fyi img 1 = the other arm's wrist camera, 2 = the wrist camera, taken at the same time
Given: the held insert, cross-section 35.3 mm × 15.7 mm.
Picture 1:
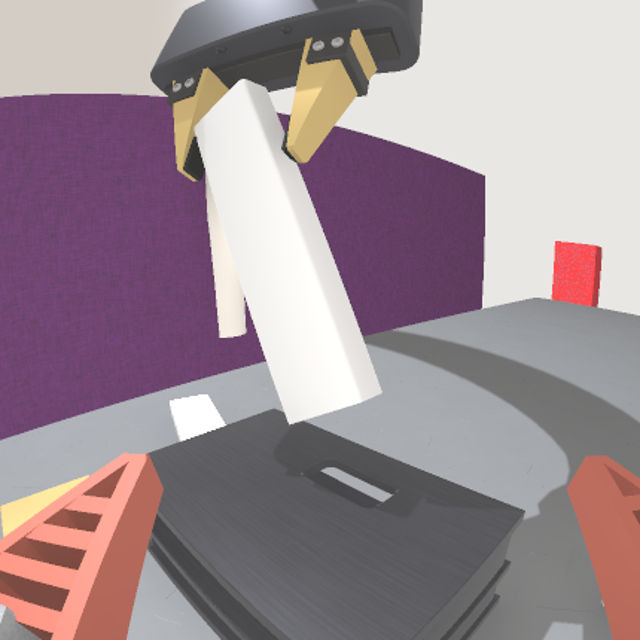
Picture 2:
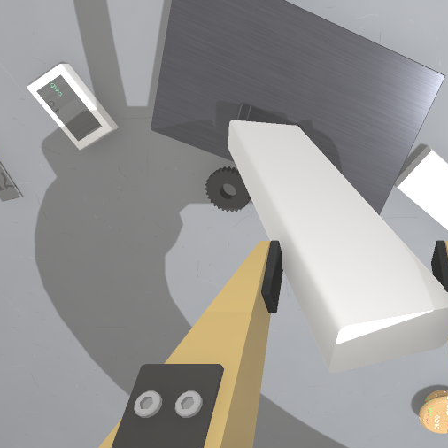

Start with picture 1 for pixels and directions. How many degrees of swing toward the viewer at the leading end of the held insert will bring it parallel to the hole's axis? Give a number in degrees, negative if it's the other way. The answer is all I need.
-19
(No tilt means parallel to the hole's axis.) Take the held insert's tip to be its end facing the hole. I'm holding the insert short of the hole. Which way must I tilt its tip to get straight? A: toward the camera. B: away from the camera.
B
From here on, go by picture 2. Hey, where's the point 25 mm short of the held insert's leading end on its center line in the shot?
(277, 157)
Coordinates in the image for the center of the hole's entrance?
(268, 130)
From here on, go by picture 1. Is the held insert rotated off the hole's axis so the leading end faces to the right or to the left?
right
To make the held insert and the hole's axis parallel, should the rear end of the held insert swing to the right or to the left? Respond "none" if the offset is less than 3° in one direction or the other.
right
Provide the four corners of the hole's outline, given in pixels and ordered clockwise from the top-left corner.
(299, 471), (330, 456), (400, 488), (369, 508)
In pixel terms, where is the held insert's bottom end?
(334, 409)
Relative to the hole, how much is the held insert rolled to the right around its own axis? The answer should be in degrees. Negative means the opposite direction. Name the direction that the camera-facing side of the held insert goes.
11
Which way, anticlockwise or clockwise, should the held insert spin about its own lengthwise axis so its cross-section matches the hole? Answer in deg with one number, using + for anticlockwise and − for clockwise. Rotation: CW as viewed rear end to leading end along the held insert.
-11
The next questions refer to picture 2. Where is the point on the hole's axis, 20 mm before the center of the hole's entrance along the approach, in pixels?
(260, 137)
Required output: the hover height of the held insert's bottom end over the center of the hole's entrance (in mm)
29.9
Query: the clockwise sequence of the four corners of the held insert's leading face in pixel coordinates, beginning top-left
(229, 119), (300, 125), (296, 154), (227, 151)
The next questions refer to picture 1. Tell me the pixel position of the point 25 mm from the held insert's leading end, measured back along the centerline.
(310, 343)
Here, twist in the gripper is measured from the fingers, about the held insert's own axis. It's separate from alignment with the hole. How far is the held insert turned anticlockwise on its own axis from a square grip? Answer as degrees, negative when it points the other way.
-14
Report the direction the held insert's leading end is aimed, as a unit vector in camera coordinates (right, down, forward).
[0.34, 0.94, 0.02]
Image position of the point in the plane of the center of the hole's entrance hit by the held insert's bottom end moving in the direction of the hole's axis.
(335, 480)
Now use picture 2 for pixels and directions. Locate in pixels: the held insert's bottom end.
(264, 138)
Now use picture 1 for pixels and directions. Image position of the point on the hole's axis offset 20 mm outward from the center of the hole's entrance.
(347, 434)
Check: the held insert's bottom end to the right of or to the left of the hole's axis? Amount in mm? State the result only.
4.9 mm left
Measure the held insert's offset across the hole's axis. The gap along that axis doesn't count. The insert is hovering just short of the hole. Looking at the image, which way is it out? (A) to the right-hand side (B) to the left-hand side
B
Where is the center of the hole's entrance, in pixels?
(348, 479)
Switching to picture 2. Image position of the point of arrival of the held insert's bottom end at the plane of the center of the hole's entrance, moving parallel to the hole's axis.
(276, 127)
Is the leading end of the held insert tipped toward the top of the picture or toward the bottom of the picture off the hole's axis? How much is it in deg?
10° up
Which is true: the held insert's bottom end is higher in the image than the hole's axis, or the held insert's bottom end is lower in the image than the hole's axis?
higher
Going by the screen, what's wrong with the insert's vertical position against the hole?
It's high
